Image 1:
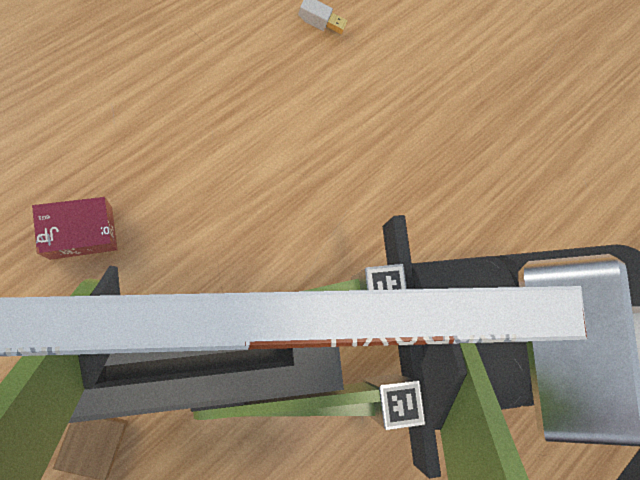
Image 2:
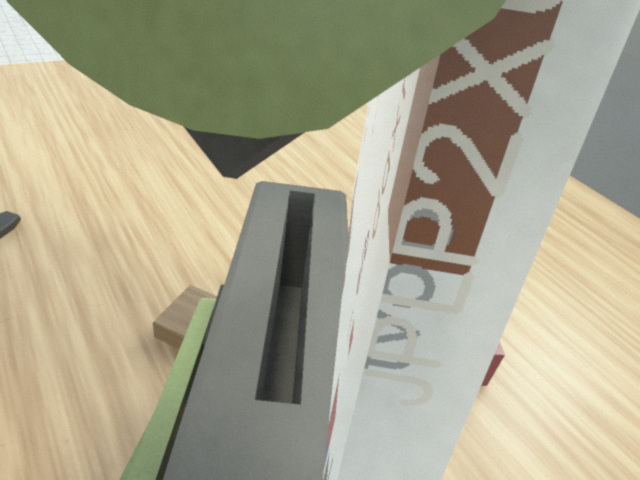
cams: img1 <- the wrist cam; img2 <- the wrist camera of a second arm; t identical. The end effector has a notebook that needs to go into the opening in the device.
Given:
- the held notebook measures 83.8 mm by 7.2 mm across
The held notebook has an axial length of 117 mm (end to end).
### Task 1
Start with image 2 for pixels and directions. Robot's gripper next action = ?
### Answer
Roll the notebook 5° counterclockwise, as seen from its tail end. Shift the notebook 14.5 mm left and 37.4 mm away from the camera. Then slide it straight in.
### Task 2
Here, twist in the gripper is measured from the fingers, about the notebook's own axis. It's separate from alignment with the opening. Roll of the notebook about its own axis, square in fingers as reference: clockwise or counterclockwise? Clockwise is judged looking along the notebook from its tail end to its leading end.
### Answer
counterclockwise
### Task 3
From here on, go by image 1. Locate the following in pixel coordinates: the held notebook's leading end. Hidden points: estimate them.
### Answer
[280, 326]
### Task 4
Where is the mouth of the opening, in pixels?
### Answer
[184, 367]
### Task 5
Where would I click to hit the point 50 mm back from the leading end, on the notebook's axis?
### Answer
[278, 324]
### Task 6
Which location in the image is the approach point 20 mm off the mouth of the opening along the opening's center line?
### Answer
[173, 371]
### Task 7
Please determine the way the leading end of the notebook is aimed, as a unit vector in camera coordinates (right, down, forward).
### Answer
[-0.08, 0.18, 0.98]
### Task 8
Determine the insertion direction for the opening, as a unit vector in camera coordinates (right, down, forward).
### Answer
[-0.08, 0.18, 0.98]
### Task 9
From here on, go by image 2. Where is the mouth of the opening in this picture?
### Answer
[293, 266]
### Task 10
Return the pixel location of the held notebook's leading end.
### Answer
[363, 301]
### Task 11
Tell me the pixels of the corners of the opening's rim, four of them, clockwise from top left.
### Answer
[289, 190], [314, 193], [301, 404], [254, 400]
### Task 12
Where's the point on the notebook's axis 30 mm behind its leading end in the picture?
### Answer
[403, 120]
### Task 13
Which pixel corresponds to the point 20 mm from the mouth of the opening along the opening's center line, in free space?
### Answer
[302, 193]
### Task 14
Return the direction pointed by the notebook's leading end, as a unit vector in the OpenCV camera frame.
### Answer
[-0.13, 0.85, 0.51]
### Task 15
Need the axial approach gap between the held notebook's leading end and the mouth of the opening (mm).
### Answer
21.0 mm
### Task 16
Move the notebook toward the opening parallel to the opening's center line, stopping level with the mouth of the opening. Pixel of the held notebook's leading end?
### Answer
[343, 391]
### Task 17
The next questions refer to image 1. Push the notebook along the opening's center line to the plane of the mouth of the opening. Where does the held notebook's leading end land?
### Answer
[280, 326]
